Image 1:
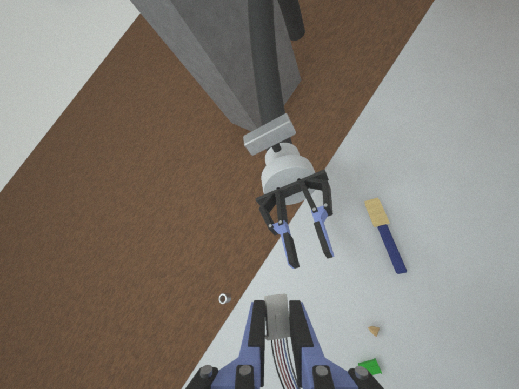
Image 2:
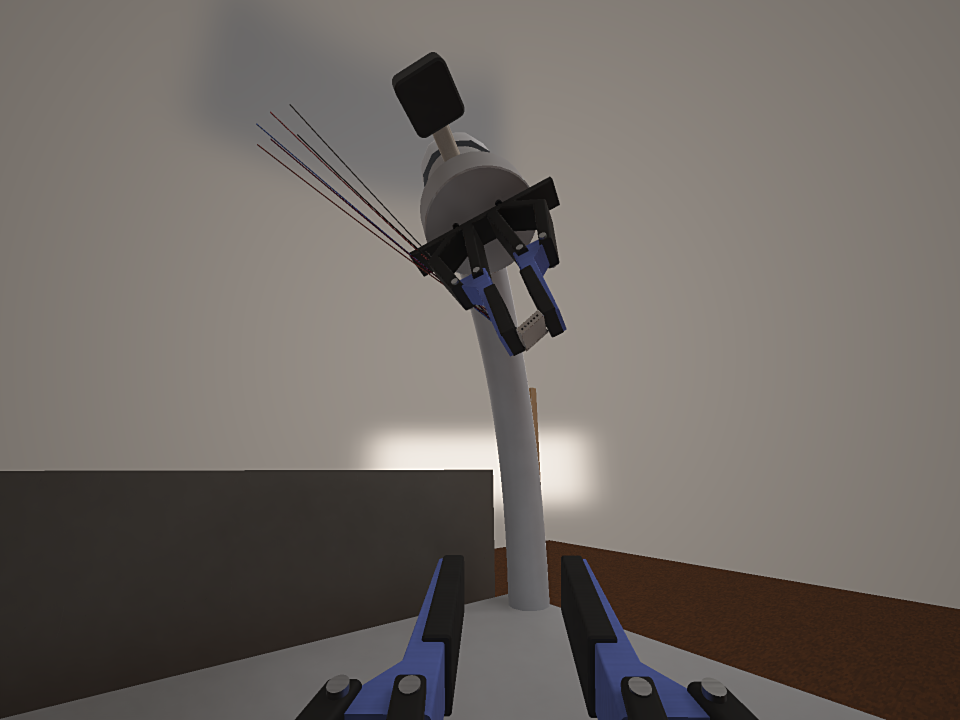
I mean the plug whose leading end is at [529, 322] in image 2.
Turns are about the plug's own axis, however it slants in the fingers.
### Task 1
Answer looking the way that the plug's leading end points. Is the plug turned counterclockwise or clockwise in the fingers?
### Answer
clockwise
